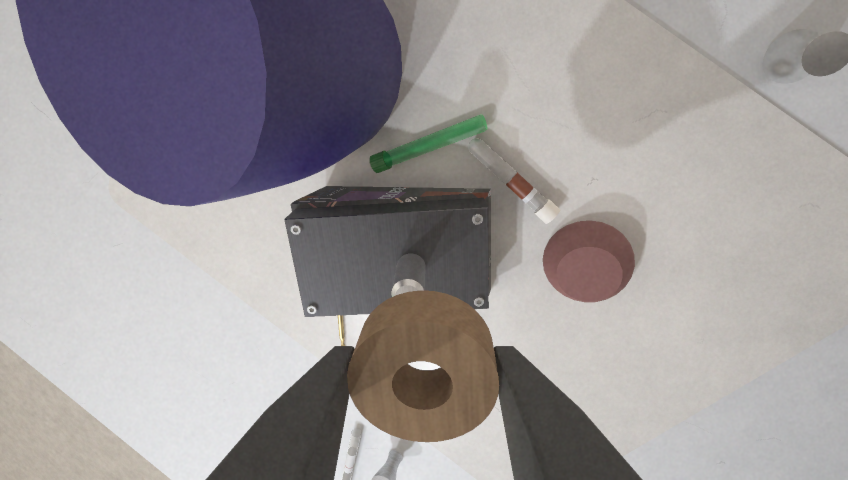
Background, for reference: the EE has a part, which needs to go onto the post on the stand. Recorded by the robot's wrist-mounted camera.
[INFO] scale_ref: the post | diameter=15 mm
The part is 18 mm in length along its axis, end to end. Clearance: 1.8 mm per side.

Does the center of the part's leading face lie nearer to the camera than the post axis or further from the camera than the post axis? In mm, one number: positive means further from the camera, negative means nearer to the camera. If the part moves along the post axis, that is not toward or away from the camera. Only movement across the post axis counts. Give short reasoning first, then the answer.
Leading end at [425, 348], post at [407, 296]
Gap along the axis ≈ 41.4 mm
Pushed straight on, it lands at [427, 290]
Its miss has a component of 7.2 px nearer to the camera
Scale that way ≈ 1.96 px/mm
Offset = 7.2 / 1.96 = 3.7 mm
So: -3.7

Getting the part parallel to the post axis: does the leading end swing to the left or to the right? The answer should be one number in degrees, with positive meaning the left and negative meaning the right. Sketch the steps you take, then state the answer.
Leading end at [425, 348]
10 mm back along its center line: [423, 368]
If it were straight, that would be at [425, 368]
The difference has a component of 1.3 px to the left
At about 3.08 px/mm, that's 1.3 / 3.08 = 0.4 mm
Its back end leans asin(0.4 / 10) = 2° that way, so its leading end points to the right
So: 2

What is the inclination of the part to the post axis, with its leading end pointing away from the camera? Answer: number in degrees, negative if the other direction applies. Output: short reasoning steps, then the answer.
Leading end at [425, 348]
10 mm back along its center line: [423, 368]
If it were straight, that would be at [425, 368]
The difference has a component of 0.1 px further from the camera
At about 2.48 px/mm, that's 0.1 / 2.48 = 0.0 mm
Its back end leans asin(0.0 / 10) = 0° that way
So: 0

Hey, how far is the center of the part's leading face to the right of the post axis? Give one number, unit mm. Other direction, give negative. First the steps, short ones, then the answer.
Leading end at [425, 348], post at [407, 296]
Gap along the axis ≈ 41.4 mm
Pushed straight on, it lands at [427, 290]
Its miss has a component of 19.0 px to the right
Scale that way ≈ 2.23 px/mm
Offset = 19.0 / 2.23 = 8.5 mm
So: 8.5

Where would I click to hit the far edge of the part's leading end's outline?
[421, 399]

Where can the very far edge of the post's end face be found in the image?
[407, 306]

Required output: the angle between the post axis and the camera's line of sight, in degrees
30

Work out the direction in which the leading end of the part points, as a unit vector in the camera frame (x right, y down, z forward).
[0.06, -0.37, 0.93]
